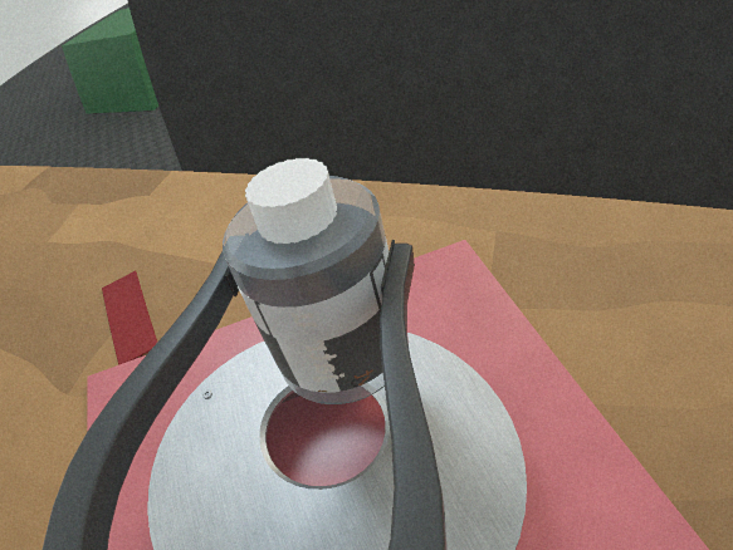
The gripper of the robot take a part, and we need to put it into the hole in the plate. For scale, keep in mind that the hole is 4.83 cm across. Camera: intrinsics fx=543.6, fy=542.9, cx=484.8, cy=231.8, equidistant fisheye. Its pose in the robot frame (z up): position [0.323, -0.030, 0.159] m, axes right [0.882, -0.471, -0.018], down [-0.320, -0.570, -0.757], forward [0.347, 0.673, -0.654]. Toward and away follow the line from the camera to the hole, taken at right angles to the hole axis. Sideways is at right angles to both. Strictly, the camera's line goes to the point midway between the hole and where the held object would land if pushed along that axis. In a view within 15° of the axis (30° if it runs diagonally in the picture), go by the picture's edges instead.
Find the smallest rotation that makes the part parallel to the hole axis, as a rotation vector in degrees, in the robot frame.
[3, 1, 0]
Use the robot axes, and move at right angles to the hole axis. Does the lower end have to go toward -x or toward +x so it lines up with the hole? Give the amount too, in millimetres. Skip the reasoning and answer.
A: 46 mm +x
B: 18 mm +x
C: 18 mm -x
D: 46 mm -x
C
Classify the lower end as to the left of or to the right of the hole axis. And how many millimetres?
Right, 18 mm
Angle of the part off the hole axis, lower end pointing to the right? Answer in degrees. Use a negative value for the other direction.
+0.8
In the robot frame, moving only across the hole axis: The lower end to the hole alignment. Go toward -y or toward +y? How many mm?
-y, 6 mm
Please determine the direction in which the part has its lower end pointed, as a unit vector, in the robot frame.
[0.02, -0.05, -1.00]
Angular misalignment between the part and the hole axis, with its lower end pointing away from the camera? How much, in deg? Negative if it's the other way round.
-3.0
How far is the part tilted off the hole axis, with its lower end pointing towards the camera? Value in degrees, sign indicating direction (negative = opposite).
+3.0
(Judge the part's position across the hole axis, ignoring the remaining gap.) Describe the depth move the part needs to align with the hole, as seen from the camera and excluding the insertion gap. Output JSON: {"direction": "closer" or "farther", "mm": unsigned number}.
{"direction": "closer", "mm": 5}
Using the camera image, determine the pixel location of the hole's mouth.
x=323, y=427
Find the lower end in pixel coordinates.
x=344, y=352
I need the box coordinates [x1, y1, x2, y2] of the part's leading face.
[287, 309, 404, 402]
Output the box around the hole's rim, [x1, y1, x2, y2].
[264, 376, 384, 484]
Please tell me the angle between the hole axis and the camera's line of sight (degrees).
32.8°
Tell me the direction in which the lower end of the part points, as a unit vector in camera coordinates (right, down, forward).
[0.06, 0.78, 0.62]
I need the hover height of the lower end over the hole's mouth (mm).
31 mm
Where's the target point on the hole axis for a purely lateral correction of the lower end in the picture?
x=300, y=383
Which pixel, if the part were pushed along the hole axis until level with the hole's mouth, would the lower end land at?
x=361, y=398
